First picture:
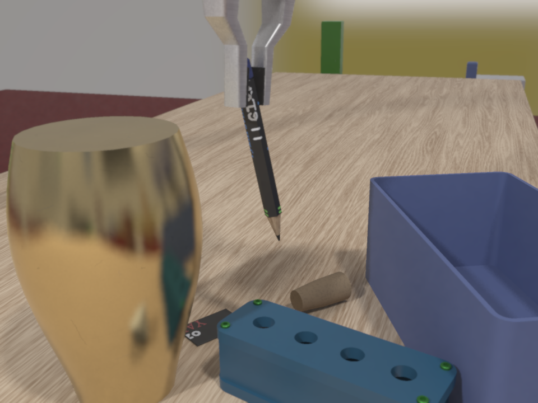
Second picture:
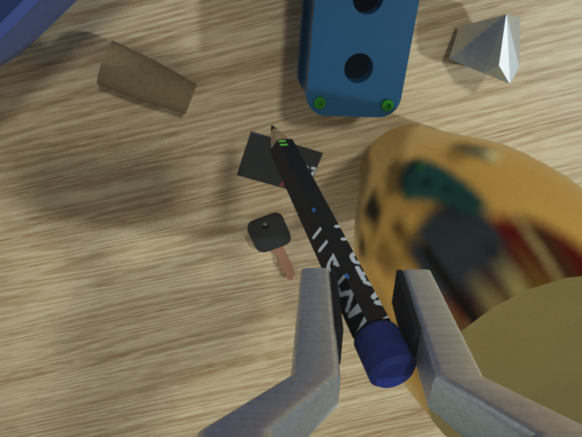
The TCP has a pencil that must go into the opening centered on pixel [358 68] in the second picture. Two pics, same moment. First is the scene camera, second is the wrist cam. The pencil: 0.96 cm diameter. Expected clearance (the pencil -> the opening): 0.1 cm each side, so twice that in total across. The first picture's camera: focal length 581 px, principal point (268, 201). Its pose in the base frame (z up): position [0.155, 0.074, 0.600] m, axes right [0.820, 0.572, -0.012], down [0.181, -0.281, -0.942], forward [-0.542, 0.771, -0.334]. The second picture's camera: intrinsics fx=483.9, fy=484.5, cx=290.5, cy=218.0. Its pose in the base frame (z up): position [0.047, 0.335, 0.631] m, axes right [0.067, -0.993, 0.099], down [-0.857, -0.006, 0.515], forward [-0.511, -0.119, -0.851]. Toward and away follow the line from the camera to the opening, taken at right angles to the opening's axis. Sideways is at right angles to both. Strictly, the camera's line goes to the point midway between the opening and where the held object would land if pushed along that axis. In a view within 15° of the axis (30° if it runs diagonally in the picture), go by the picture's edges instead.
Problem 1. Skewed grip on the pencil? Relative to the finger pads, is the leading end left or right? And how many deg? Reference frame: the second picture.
Left, 15.2°

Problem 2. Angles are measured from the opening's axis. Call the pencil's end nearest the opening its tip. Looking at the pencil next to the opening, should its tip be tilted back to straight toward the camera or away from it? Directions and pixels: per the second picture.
Its tip should be tilted back away from the camera.

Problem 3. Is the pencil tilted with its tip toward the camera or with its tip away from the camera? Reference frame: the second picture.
It's tilted 10.3° with its tip toward the camera.

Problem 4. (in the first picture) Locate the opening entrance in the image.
(263, 322)

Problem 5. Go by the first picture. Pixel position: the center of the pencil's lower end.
(279, 240)

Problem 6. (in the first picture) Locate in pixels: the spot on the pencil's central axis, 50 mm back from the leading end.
(261, 157)

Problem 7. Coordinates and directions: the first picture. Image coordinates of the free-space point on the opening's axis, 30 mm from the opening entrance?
(262, 270)

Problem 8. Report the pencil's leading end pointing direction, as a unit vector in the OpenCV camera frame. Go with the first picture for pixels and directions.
[0.20, 0.90, 0.40]

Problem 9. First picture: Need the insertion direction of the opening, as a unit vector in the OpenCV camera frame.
[0.01, 0.94, 0.33]

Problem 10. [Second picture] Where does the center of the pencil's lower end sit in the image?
(272, 126)

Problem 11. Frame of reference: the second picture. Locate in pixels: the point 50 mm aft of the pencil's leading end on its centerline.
(314, 211)

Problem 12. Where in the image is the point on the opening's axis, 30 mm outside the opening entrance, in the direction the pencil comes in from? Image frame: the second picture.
(377, 90)

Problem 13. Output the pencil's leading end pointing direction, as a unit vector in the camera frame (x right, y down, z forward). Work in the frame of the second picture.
[-0.25, -0.60, 0.76]

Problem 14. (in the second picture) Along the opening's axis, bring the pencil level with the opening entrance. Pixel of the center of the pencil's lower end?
(267, 100)

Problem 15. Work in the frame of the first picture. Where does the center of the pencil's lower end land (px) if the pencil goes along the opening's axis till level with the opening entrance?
(279, 288)
